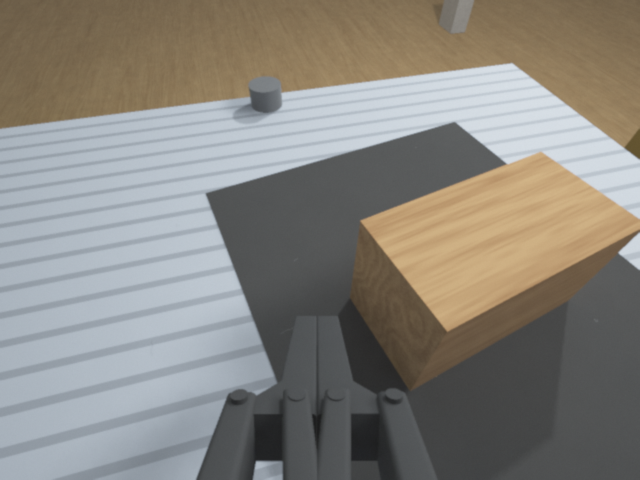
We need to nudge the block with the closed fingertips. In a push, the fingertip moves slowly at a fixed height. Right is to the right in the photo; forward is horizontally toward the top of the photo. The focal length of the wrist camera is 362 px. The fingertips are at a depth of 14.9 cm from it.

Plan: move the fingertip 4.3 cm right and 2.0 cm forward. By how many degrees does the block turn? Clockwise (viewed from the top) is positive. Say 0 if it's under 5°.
0

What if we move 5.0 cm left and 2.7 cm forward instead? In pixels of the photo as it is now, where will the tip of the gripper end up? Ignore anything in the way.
(208, 276)

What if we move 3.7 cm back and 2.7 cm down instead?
(316, 447)

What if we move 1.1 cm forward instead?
(316, 309)

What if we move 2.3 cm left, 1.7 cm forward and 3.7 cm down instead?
(272, 332)

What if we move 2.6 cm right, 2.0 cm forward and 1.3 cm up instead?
(379, 274)

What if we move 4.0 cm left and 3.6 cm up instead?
(197, 284)

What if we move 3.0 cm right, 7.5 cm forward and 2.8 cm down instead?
(366, 236)
